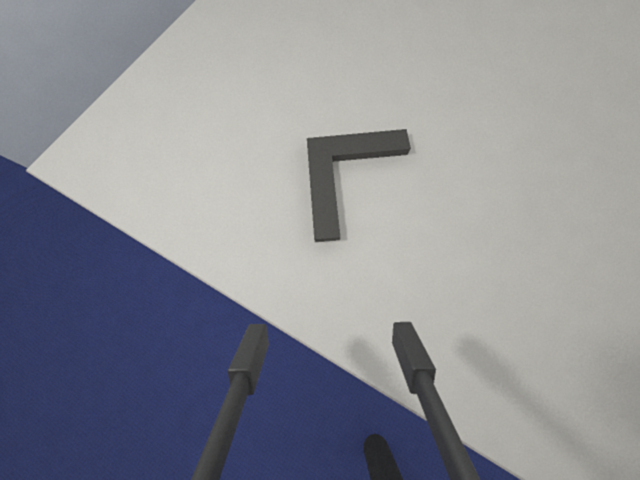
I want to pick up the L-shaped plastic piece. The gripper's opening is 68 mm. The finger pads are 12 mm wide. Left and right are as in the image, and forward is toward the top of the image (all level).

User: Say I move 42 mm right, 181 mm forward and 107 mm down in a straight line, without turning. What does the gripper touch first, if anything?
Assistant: The L-shaped plastic piece
